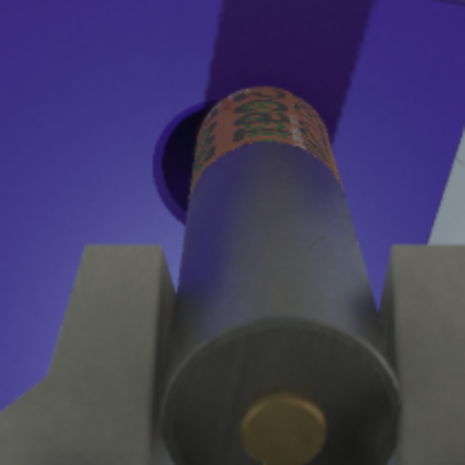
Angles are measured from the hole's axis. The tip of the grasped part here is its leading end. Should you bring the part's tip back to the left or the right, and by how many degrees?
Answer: The right, 3.2°

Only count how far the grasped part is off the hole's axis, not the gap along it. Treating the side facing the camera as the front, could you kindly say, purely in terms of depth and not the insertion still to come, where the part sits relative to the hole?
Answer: In front of it

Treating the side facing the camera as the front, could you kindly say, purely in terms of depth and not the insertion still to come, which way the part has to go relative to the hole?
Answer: Toward the back

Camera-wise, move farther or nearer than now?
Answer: Farther

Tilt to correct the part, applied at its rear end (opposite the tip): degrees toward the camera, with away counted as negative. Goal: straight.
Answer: -6.7°

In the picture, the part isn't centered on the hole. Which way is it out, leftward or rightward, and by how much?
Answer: Rightward, 4.2 mm
